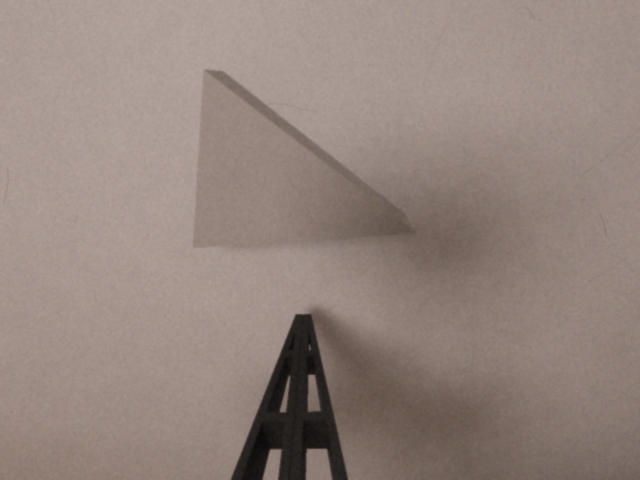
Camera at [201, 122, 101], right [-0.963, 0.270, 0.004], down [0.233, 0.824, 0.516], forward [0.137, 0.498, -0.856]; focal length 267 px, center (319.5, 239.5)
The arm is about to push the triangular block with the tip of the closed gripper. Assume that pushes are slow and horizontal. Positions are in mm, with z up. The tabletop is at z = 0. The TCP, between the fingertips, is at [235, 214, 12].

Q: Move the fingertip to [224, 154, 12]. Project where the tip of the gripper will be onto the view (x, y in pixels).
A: [281, 199]

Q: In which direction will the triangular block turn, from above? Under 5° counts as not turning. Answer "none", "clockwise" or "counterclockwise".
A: none
